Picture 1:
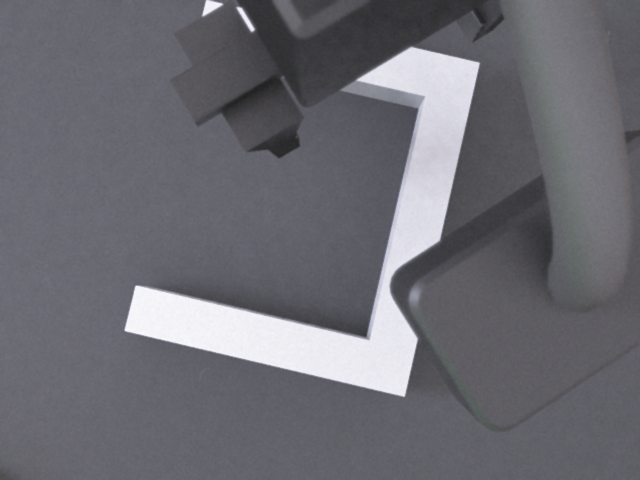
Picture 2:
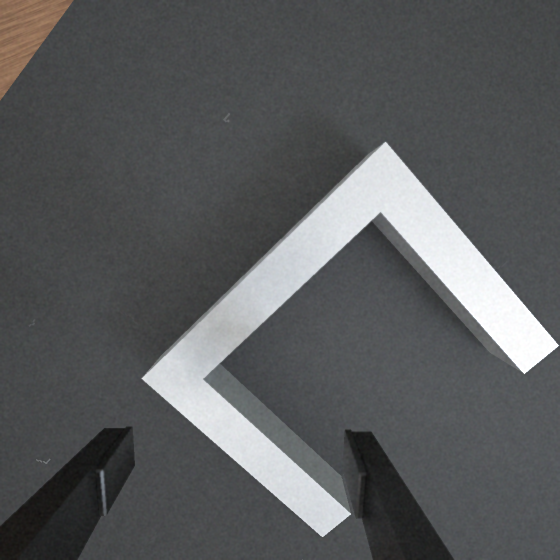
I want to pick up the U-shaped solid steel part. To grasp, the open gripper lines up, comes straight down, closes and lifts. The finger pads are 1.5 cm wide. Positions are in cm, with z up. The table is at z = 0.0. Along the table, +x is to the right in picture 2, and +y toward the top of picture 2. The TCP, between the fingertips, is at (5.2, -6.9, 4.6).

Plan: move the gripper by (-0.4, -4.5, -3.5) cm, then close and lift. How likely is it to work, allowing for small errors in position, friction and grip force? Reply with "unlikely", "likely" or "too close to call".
unlikely

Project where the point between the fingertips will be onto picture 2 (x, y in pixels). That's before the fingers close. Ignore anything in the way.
(242, 480)

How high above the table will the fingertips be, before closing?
1.1 cm
